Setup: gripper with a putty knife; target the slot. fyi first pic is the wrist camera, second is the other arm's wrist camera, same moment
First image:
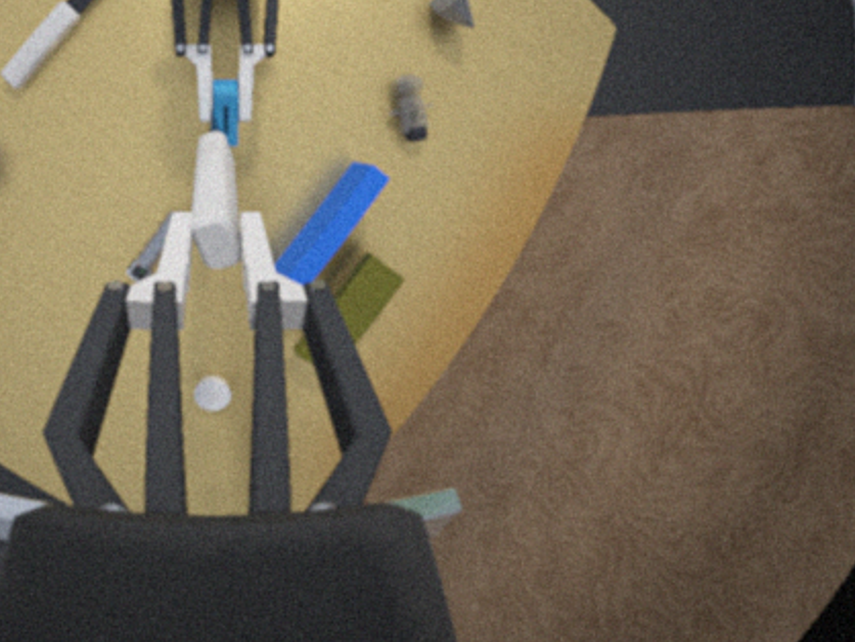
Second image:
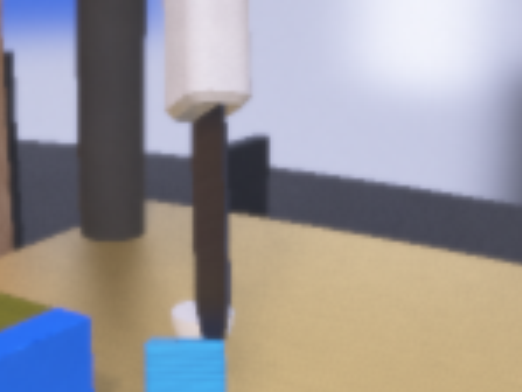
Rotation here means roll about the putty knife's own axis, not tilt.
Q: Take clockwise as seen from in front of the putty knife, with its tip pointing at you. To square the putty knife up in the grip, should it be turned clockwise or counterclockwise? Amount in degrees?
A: 18° counterclockwise
